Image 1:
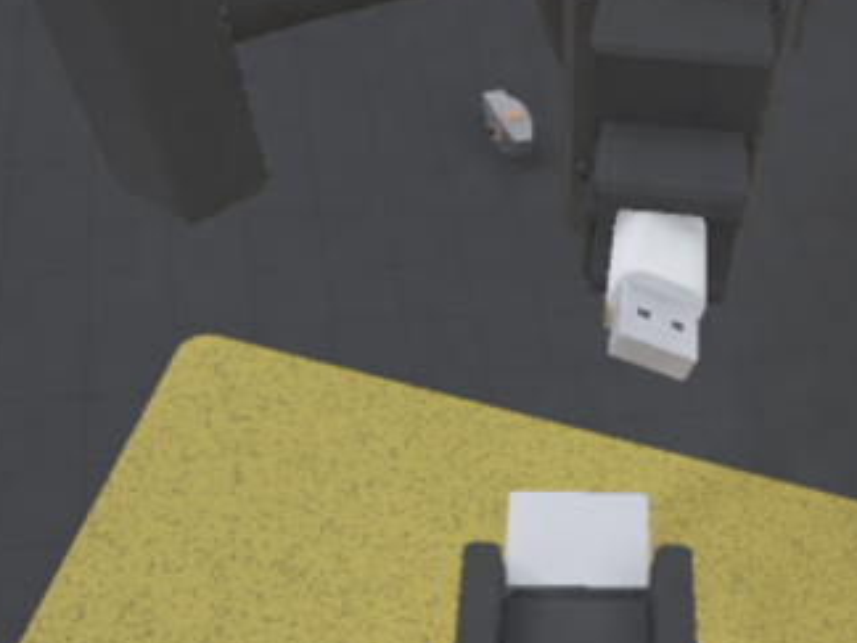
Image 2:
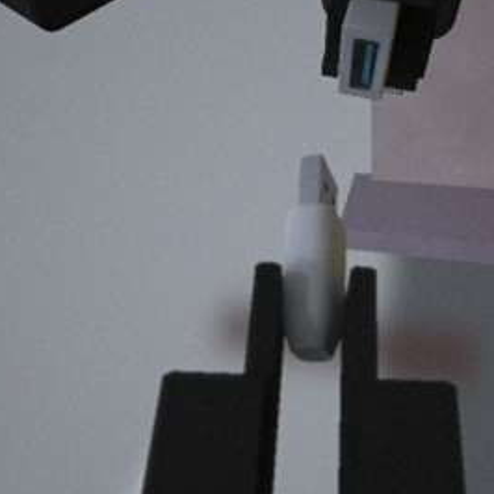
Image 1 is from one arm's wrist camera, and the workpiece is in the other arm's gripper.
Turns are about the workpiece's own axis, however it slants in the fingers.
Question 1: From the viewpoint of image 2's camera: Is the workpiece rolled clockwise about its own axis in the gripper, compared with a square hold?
no

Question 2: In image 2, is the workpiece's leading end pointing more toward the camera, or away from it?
away
